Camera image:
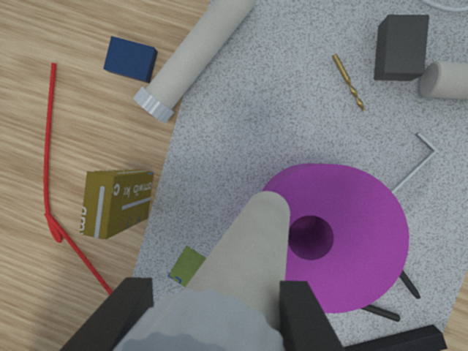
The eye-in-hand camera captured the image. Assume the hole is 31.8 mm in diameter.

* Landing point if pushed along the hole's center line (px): (267, 209)
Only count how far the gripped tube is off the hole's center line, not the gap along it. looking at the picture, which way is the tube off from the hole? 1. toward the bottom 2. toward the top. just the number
2
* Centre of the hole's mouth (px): (310, 237)
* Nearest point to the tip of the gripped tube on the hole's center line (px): (313, 242)
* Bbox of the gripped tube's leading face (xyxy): [248, 193, 287, 231]
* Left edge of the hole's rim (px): (287, 237)
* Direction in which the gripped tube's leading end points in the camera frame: [0.22, -0.14, 0.97]
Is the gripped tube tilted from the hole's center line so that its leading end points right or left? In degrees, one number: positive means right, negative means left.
+7
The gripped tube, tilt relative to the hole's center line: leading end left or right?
Right
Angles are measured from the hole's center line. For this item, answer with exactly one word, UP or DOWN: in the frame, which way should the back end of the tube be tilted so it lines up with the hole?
UP
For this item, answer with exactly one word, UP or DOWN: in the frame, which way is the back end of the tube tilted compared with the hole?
DOWN
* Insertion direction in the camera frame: [0.10, -0.05, 0.99]
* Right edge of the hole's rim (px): (333, 238)
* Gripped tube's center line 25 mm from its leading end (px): (263, 224)
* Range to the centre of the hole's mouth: 20.0 cm
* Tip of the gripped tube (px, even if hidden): (267, 212)
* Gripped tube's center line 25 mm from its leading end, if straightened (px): (268, 220)
